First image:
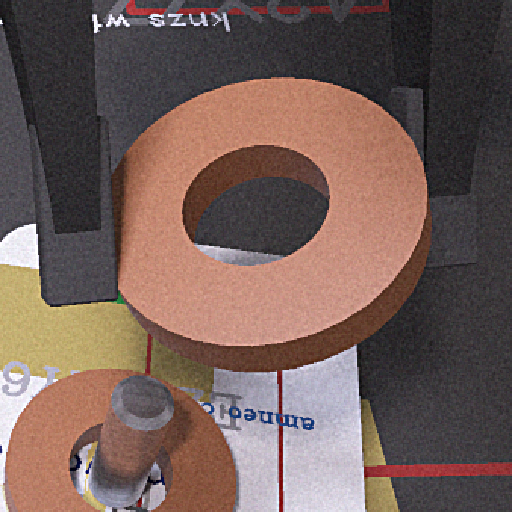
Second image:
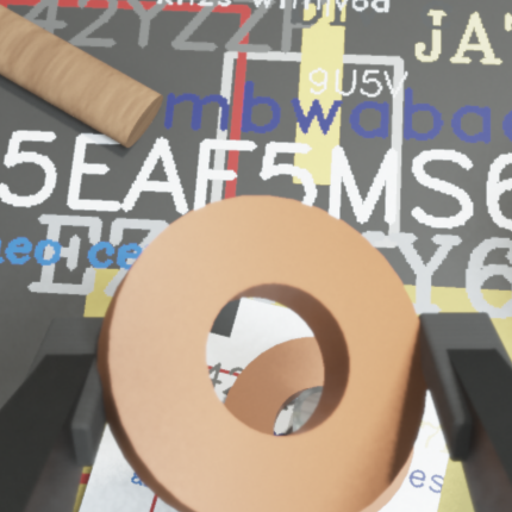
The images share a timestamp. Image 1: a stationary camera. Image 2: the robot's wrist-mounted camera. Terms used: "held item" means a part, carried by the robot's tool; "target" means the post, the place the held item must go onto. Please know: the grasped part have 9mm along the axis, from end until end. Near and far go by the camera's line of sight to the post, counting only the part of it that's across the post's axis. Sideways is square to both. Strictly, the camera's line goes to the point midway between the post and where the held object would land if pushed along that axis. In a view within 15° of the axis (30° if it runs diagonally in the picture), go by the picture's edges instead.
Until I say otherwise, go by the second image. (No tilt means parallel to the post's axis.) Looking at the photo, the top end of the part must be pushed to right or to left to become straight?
left
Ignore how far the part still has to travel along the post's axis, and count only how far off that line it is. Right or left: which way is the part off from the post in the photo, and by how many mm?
Left, 11.0 mm
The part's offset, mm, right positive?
-11.0 mm
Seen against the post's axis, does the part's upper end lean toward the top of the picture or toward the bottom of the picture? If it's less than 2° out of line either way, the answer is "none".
none
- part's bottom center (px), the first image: [264, 234]
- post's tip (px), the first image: [144, 398]
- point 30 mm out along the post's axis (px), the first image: [172, 314]
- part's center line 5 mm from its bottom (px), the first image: [258, 217]
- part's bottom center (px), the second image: [258, 368]
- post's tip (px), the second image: [321, 412]
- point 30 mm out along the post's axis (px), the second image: [326, 387]
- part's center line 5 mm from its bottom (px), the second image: [270, 362]
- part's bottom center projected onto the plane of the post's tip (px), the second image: [268, 416]
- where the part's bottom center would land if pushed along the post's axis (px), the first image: [200, 390]
